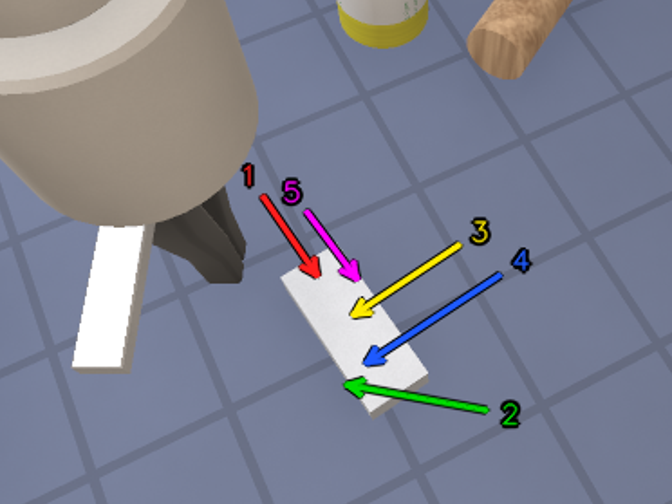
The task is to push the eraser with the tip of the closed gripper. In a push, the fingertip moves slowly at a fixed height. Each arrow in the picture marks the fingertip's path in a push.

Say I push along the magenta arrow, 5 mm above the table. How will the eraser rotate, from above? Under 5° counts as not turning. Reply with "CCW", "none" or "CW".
CW
